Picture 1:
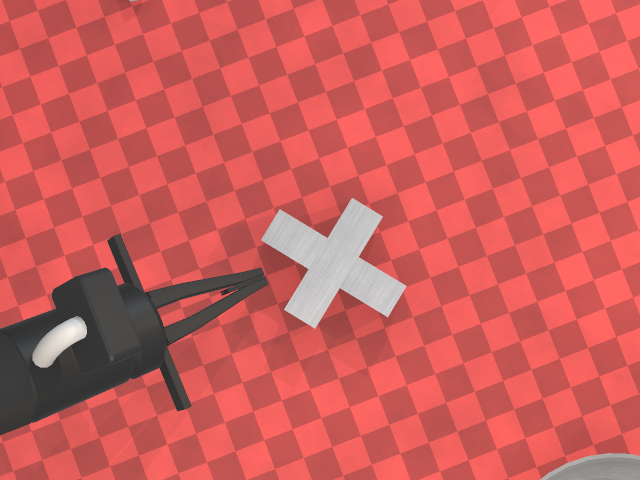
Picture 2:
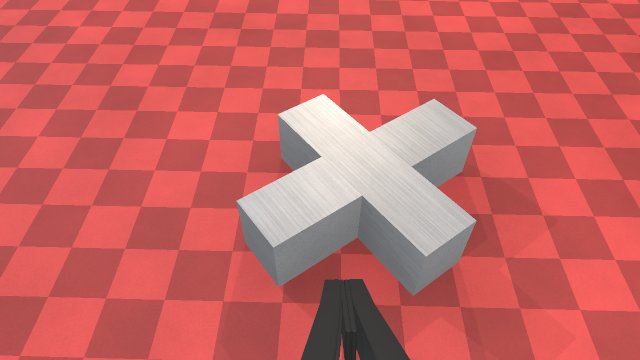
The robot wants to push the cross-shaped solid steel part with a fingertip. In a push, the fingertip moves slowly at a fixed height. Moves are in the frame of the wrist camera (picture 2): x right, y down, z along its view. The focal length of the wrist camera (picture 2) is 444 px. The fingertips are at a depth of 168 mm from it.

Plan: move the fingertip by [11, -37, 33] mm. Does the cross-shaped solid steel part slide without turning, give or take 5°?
Yes

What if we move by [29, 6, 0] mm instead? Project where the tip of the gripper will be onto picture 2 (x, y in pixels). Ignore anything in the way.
[420, 309]

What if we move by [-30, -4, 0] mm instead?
[264, 282]
